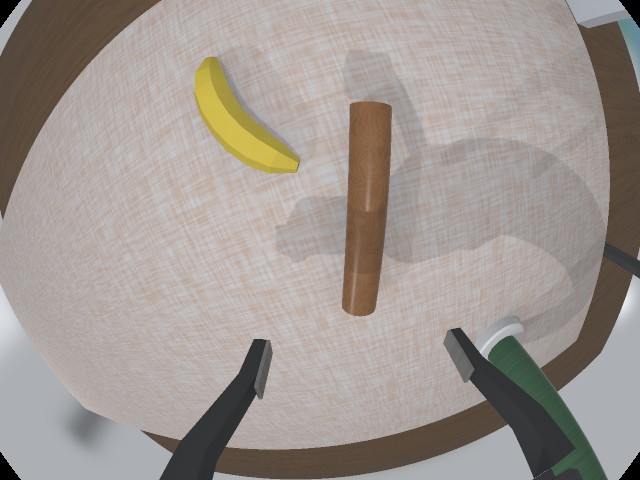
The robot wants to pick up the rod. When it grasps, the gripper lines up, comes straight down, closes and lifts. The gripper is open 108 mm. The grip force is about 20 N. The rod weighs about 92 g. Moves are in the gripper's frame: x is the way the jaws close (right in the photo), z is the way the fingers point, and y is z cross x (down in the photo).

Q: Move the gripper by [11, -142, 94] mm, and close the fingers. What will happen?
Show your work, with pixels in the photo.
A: Open fingertips: [294, 112] and [424, 116]
Their height above the table: 10 mm
Way in: clear.
The fingers overlap it by 24 mm from their tips.
Width at the pads: 32 mm
Once gripped, the pads press on it head-on.
Weight: about 92 g
Center of mass: [366, 215], 87 mm horizontally from the middle of where it's gripped
The pads can hold that.
Answer: It's held firmly, and lifts cleanly.
